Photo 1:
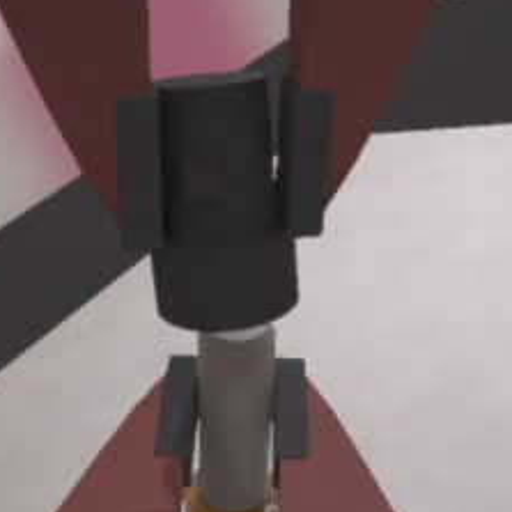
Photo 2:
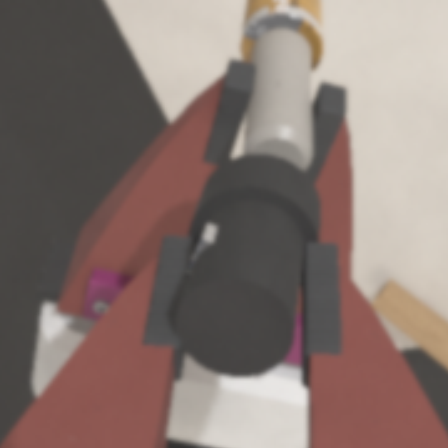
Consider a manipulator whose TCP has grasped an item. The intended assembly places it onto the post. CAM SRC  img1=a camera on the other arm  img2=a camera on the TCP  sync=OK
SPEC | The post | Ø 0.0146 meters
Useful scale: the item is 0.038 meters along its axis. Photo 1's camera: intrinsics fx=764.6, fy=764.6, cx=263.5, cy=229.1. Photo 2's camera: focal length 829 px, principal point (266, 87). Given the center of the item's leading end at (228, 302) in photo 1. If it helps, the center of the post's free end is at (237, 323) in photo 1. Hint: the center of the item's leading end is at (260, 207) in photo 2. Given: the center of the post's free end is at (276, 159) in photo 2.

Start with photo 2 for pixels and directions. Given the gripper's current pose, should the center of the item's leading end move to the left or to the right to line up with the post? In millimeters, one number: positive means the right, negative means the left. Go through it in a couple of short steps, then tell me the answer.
Leading end at (260, 207), post at (276, 159)
Gap along the axis ≈ 8.6 mm
Pushed straight on, it lands at (262, 179)
Its miss has a component of 13.2 px to the left
Scale that way ≈ 4.82 px/mm
Offset = 13.2 / 4.82 = 2.7 mm
Answer: 2.7
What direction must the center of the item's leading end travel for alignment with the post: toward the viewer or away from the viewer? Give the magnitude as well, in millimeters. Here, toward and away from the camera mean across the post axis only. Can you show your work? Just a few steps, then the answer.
Photo 2: leading end at (260, 207), post at (276, 159)
Photo 1: leading end at (228, 302), post at (237, 323)
Let g be the gap along the axis, d the offset away from photo 2's camera, and s the offset to the right in photo 2
s ≈ -2.7 mm
In photo 2 it looks 9.8 mm out along the axis: 0.63 g + 0.78 d + 0.01 s = 9.8
In photo 1 it looks 3.5 mm out along the axis: 0.82 g - 0.56 d + 0.11 s = 3.5
Solving: g = 8.5 mm, d = 5.7 mm
Answer: Toward, 5.7 mm
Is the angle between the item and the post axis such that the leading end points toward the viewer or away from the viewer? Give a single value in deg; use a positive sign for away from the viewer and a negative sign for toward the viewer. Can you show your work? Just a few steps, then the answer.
Leading end at (260, 207)
30 mm back along its center line: (241, 298)
If it were straight, that would be at (252, 326)
The difference has a component of 24.2 px toward the viewer
At about 4.04 px/mm, that's 24.2 / 4.04 = 6.0 mm
Its rear end leans asin(6.0 / 30) = 12° that way, so its leading end points away from the viewer
Answer: 12
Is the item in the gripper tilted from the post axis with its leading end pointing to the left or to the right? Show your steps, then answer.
Leading end at (260, 207)
30 mm back along its center line: (241, 298)
If it were straight, that would be at (252, 326)
The difference has a component of 12.8 px to the left
At about 5.91 px/mm, that's 12.8 / 5.91 = 2.2 mm
Its rear end leans asin(2.2 / 30) = 4° that way, so its leading end points to the right
Answer: Right
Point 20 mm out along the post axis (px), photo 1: (239, 227)
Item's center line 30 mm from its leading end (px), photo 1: (211, 129)
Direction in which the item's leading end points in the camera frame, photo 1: [0.08, 0.95, 0.30]
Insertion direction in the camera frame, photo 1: [-0.04, 0.88, 0.47]
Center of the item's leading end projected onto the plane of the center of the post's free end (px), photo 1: (227, 343)
